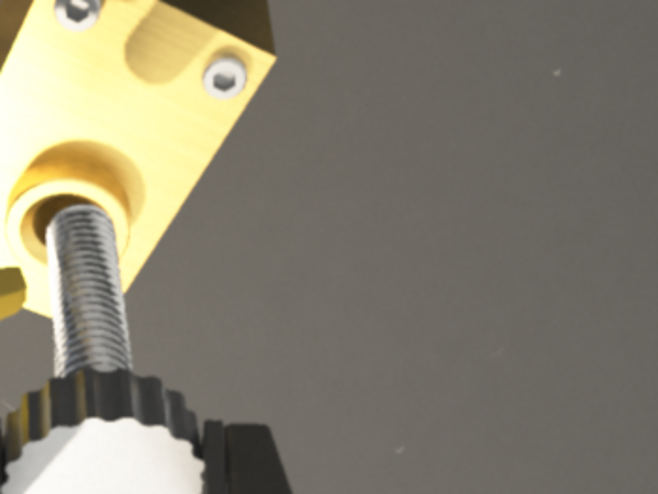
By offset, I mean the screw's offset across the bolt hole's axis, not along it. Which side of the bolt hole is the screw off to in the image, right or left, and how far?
Right, 2 mm
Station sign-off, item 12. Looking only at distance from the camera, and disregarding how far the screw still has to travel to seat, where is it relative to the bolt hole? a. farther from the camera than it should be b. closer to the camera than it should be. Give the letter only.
b
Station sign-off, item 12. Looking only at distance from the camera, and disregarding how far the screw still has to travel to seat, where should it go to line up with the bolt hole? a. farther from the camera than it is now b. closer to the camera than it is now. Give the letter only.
a
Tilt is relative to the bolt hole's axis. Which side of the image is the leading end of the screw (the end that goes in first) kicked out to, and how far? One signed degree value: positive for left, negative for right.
5°
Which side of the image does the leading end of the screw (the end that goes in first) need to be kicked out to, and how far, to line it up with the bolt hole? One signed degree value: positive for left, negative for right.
-5°
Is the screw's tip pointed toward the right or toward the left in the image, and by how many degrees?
Toward the left, 5°
